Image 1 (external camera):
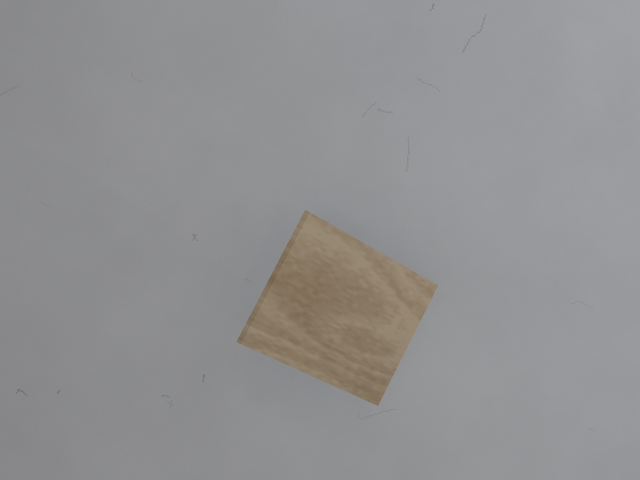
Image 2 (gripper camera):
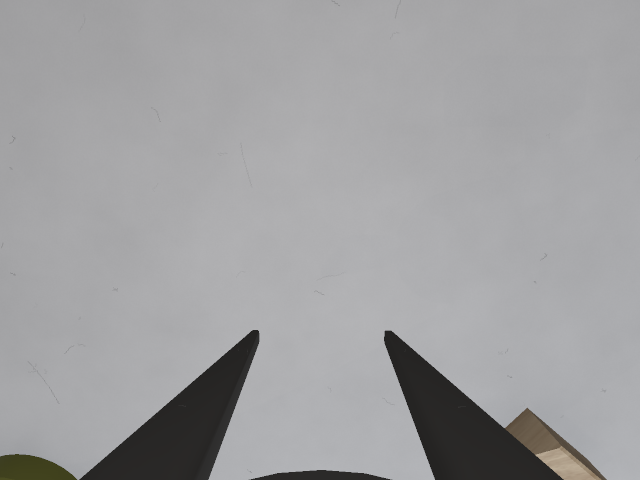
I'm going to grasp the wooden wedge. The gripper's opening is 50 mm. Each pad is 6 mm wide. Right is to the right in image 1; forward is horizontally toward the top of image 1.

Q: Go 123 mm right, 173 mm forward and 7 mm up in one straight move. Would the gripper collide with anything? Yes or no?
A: No
